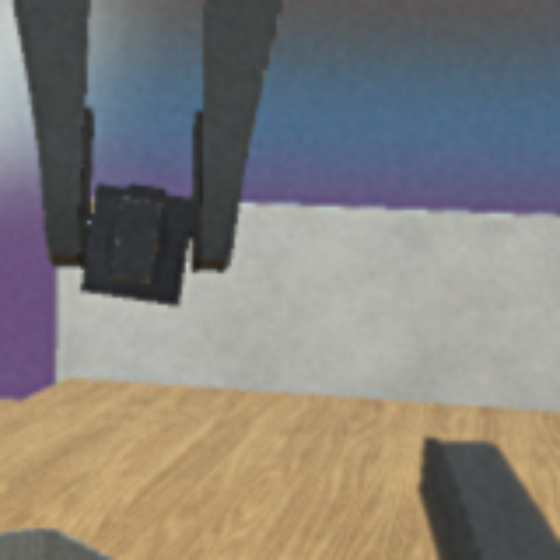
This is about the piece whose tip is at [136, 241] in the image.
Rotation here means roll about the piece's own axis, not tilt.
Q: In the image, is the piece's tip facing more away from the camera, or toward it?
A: toward

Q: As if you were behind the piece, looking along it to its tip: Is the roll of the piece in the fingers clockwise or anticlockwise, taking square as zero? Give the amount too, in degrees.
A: 7.1 degrees anticlockwise
